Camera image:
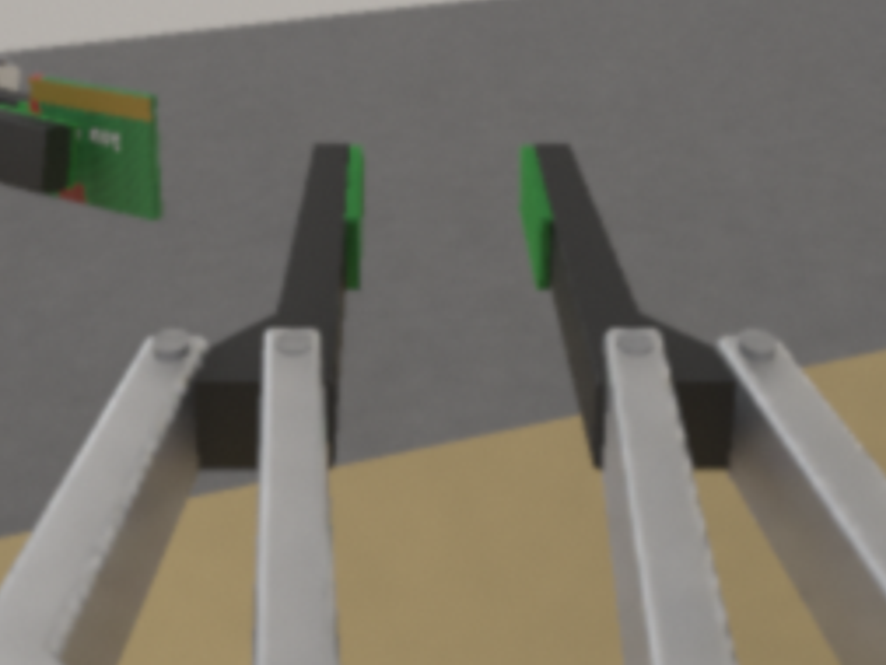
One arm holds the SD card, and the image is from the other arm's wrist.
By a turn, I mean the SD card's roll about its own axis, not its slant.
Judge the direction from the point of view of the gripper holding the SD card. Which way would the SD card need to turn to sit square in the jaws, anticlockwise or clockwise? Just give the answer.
Anticlockwise

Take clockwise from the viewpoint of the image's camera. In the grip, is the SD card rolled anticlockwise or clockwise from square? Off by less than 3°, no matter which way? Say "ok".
Anticlockwise

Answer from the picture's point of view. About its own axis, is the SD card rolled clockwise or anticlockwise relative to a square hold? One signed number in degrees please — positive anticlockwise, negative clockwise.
10.7

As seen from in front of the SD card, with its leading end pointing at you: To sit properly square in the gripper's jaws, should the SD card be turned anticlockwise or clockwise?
Clockwise
